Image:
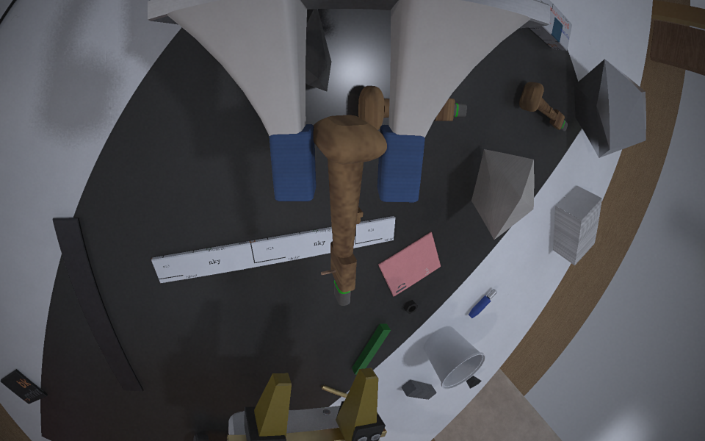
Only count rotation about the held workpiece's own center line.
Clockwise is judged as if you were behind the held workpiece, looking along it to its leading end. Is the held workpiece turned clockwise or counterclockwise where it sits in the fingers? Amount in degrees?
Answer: Counterclockwise, 20.0°
